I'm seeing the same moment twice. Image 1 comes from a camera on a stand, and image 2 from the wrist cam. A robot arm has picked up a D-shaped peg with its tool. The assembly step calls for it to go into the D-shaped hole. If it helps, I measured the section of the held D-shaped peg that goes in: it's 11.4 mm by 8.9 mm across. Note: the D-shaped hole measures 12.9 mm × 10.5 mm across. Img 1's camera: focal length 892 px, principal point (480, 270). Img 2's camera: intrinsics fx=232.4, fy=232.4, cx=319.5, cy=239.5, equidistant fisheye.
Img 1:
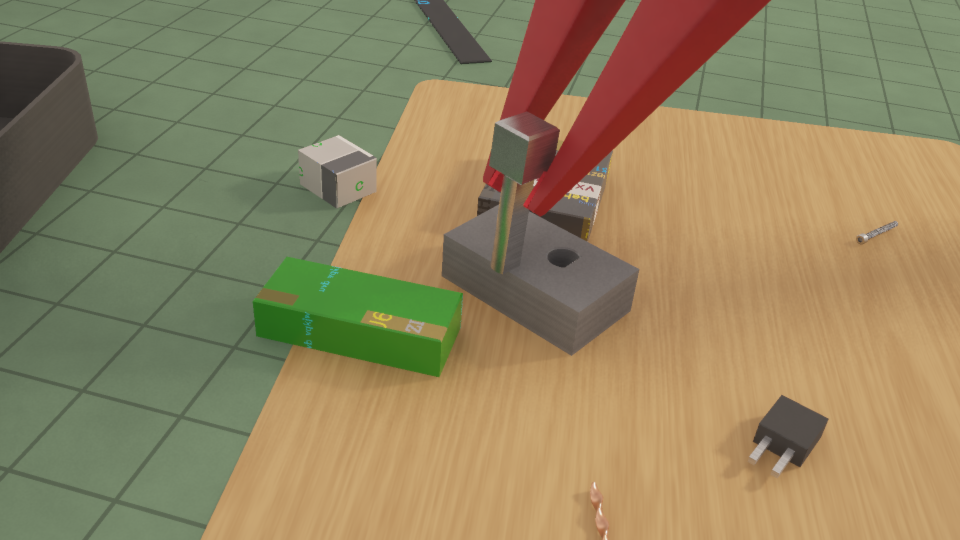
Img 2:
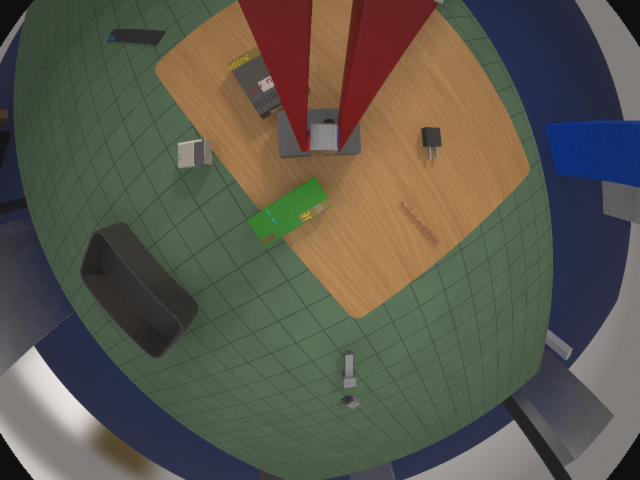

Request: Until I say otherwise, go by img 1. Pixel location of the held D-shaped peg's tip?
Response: (505, 266)

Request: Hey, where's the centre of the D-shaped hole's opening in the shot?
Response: (564, 257)

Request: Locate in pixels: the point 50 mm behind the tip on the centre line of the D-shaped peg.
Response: (523, 148)

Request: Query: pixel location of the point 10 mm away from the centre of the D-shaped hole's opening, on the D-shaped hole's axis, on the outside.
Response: (567, 235)

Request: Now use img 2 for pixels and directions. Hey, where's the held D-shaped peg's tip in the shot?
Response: (317, 152)

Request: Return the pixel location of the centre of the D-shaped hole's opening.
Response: (329, 126)

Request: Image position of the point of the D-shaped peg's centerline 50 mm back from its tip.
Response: (323, 139)

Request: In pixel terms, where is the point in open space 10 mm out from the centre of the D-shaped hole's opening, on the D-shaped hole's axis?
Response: (331, 123)

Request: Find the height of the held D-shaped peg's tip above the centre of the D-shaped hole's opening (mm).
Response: 0.4 mm

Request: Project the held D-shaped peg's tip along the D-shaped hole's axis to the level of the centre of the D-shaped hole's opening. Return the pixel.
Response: (317, 152)

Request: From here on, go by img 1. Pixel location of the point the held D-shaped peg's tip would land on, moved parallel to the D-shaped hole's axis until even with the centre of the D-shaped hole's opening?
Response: (505, 267)

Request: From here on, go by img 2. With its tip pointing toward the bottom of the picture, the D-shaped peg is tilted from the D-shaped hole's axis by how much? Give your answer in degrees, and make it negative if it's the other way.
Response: 3

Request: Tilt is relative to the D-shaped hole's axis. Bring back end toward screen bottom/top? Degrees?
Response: Toward screen bottom, 3°

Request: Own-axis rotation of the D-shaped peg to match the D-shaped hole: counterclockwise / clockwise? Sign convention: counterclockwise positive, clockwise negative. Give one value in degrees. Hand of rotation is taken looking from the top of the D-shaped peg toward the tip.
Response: 3

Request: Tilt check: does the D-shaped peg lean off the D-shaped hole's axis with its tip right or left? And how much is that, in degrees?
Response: Left, 1 degree

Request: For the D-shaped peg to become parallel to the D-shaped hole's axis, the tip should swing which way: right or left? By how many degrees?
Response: Right, 1 degree

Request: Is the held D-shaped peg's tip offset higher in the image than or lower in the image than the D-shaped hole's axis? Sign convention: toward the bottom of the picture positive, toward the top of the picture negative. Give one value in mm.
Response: 22.5

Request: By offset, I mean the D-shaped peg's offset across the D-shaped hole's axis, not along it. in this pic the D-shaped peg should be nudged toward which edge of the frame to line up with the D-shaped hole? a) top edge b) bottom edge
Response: a

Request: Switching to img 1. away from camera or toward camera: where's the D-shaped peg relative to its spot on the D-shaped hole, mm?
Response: toward camera, 11.4 mm

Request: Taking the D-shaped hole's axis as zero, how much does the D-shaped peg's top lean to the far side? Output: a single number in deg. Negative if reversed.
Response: 1
